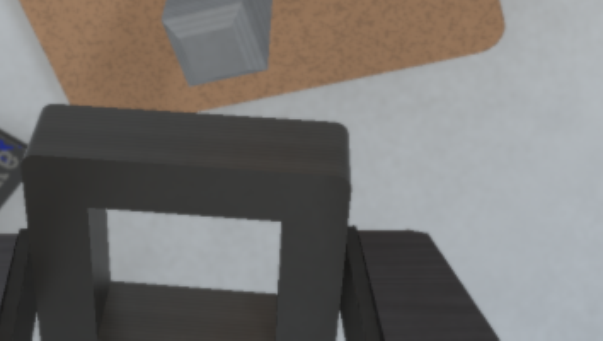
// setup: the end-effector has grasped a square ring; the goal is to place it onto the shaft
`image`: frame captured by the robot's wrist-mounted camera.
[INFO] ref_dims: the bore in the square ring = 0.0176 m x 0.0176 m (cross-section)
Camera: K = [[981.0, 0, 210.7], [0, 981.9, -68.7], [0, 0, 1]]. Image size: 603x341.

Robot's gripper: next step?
Twist the square ring 19.0 degrees counterclockwise, as seen from its tail end. Then guide it straight on.

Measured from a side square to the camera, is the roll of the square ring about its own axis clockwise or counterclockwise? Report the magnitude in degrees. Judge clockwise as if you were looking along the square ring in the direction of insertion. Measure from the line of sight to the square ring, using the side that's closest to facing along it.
Counterclockwise, 6.2 degrees
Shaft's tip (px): [213, 54]
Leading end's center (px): [193, 225]
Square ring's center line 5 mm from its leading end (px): [187, 263]
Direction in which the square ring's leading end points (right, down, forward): [0.09, -0.47, 0.88]
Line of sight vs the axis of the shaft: 36.2 degrees
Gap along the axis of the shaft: 28.6 mm
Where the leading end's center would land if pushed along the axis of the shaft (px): [217, 57]
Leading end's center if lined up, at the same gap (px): [188, 222]
